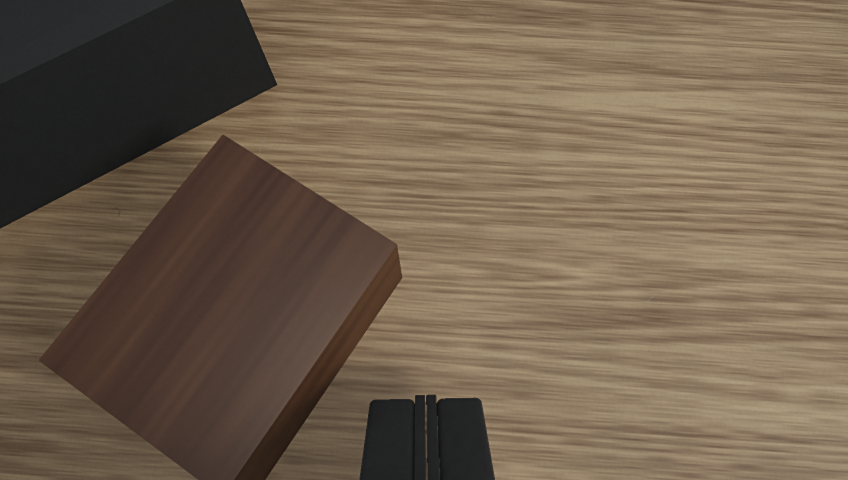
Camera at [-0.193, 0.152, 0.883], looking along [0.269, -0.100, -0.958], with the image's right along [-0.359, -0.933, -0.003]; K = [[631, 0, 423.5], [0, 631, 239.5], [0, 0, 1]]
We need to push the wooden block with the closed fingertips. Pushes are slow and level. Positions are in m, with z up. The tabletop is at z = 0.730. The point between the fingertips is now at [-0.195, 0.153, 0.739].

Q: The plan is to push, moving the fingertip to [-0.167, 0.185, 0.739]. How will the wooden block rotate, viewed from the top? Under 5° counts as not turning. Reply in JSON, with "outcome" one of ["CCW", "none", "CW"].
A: {"outcome": "CW"}
